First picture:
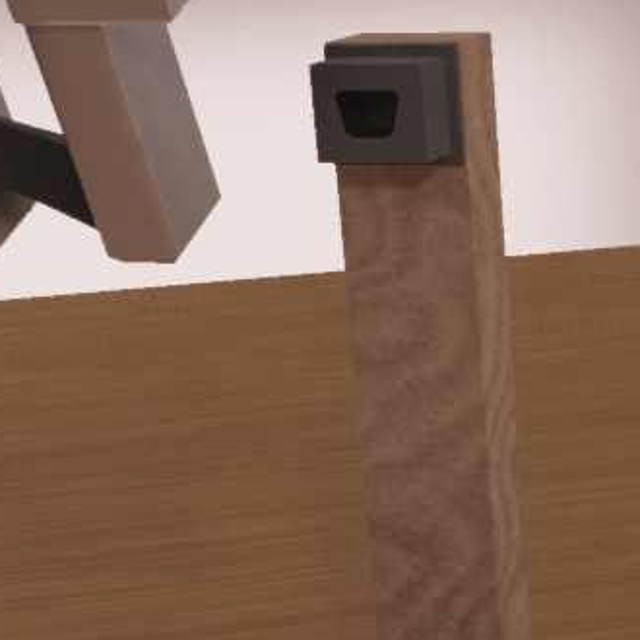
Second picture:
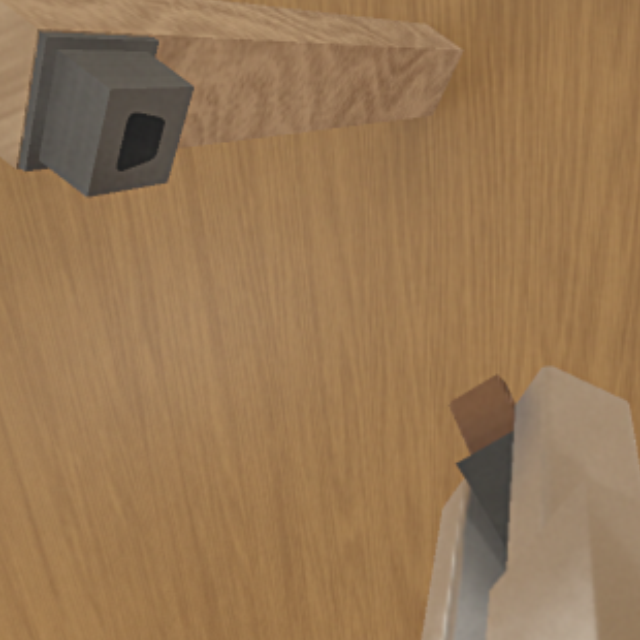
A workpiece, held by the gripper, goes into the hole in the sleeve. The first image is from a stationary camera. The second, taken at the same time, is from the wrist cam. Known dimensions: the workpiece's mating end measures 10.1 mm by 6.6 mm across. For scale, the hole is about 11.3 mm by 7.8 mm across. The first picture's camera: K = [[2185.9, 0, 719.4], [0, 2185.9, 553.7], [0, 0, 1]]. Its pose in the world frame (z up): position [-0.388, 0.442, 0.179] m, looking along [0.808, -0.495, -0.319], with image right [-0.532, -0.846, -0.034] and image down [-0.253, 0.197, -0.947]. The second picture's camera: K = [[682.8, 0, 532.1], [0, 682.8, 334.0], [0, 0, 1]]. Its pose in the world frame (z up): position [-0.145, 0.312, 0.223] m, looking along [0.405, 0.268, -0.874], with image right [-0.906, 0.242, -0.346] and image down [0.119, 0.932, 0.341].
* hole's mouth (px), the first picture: (368, 113)
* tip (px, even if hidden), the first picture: (157, 211)
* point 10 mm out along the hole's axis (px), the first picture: (343, 122)
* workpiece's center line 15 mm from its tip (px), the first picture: (77, 180)
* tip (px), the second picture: (480, 390)
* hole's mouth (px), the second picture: (141, 141)
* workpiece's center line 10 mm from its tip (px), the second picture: (505, 444)
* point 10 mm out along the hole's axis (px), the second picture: (186, 175)
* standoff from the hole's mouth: 70.6 mm
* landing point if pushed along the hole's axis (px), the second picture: (159, 147)
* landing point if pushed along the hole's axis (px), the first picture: (360, 138)
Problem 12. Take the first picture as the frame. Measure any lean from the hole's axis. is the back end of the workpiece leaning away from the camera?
yes
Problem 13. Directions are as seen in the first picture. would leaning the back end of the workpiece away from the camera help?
no
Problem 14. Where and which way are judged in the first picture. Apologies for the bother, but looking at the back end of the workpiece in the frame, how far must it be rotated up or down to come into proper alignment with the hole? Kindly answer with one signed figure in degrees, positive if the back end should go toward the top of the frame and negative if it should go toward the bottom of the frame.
-28.5°
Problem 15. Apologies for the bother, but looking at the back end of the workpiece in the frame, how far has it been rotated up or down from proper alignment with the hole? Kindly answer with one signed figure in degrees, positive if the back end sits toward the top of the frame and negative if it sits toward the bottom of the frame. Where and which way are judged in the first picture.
+28.5°
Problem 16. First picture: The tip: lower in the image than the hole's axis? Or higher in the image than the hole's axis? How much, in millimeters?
3.3 mm lower
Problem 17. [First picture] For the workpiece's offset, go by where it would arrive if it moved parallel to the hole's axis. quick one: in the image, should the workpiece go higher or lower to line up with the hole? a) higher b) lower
a
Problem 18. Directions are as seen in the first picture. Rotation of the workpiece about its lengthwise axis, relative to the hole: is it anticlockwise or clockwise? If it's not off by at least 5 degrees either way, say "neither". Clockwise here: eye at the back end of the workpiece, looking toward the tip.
clockwise
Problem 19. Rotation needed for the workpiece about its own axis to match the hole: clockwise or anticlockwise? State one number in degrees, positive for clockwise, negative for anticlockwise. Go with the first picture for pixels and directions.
-19.2
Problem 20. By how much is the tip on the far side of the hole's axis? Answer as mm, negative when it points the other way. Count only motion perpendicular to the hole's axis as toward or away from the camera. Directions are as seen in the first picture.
2.8
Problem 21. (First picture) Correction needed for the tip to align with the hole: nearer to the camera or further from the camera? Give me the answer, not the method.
nearer
